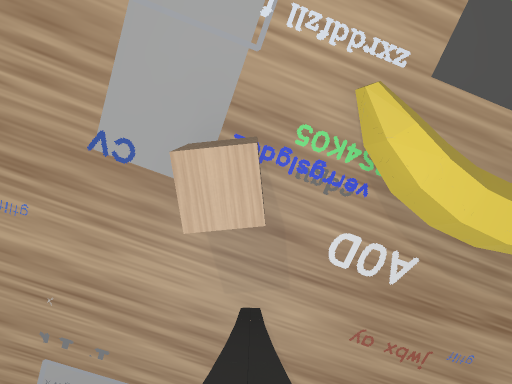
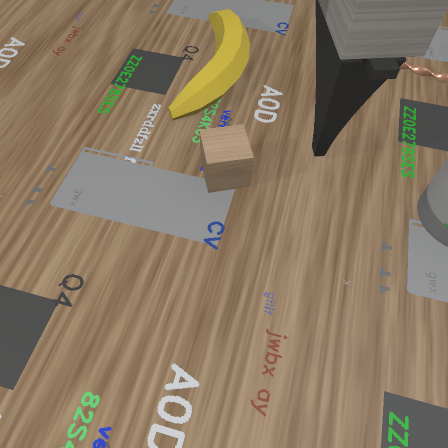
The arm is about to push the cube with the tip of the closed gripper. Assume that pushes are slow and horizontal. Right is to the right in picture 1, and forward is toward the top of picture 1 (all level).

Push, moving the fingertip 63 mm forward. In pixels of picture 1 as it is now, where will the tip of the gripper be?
[250, 183]

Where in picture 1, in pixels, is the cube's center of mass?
[223, 180]

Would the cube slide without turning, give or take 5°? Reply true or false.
false
